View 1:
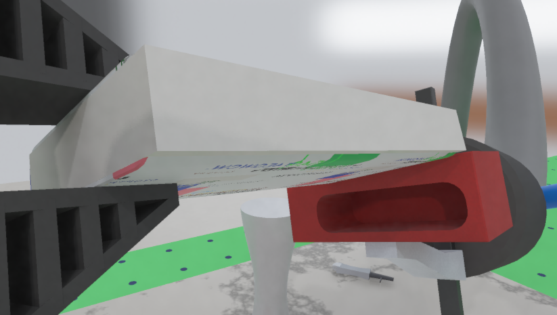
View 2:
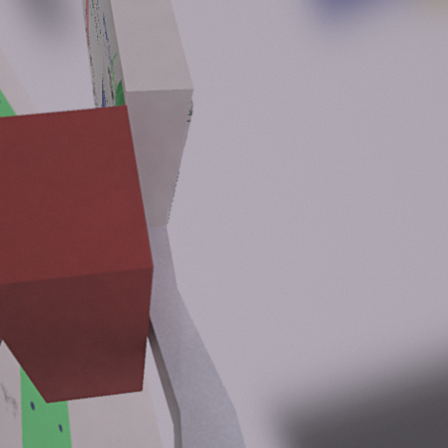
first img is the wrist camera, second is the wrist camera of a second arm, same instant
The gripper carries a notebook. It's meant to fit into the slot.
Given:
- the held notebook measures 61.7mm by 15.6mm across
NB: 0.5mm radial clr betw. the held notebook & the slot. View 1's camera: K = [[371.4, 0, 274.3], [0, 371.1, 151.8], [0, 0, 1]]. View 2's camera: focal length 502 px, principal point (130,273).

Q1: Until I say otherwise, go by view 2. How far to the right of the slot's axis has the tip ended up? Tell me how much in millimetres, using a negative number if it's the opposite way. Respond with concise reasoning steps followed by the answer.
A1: Tip at (146,187), slot at (59,215)
Gap along the axis ≈ 2.9 mm
Pushed straight in, it lands at (147,197)
Its miss has a component of 89.7 px to the right
Scale that way ≈ 3.98 px/mm
Offset = 89.7 / 3.98 = 22.5 mm
Answer: 22.5

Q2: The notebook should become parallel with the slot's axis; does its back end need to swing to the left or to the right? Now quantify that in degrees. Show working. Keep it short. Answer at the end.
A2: Tip at (146,187)
50 mm back along its center line: (122,55)
If it were straight, that would be at (122,51)
The difference has a component of 0.1 px to the left
At about 3.36 px/mm, that's 0.1 / 3.36 = 0.0 mm
Its back end leans asin(0.0 / 50) = 0° that way
Answer: 0°

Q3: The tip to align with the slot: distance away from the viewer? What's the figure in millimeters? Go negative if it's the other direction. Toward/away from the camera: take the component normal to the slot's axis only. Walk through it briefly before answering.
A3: View 2: tip at (146,187), slot at (59,215)
View 1: tip at (377,151), slot at (380,210)
Let g be the gap along the axis, d the offset away from view 2's camera, and s the offset to the right in view 2
s ≈ 22.5 mm
In view 2 it looks 5.6 mm out along the axis: 0.83 g - 0.55 d + 0.06 s = 5.6
In view 1 it looks -5.0 mm out along the axis: 0.48 g + 0.87 d - 0.15 s = -5.0
Solving: g = 2.8 mm, d = -3.4 mm
Answer: 3.4

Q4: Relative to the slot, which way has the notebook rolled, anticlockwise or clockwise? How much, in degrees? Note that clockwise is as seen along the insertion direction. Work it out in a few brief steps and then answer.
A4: Across its tip, its midline runs from (115,189) to (176,186)
Matched to the slot, that would run from (115,191) to (176,184)
So it's rolled about 4° anticlockwise
Answer: Anticlockwise, 4°

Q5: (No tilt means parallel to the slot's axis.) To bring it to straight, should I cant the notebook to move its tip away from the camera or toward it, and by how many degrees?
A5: Tip away from the camera, 2°

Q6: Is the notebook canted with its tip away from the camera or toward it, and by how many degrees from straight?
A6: Tip toward the camera, 2°
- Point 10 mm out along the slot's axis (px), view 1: (368,213)
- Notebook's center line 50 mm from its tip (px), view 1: (289,152)
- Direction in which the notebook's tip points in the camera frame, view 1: [0.70, 0.00, 0.71]
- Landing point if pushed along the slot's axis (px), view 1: (381,151)

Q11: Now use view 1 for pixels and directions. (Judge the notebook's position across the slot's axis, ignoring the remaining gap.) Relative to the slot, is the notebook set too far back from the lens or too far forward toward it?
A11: Too far forward toward the lens, 3.9 mm.

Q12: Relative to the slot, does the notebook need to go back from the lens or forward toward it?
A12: Back from the lens, 3.9 mm.
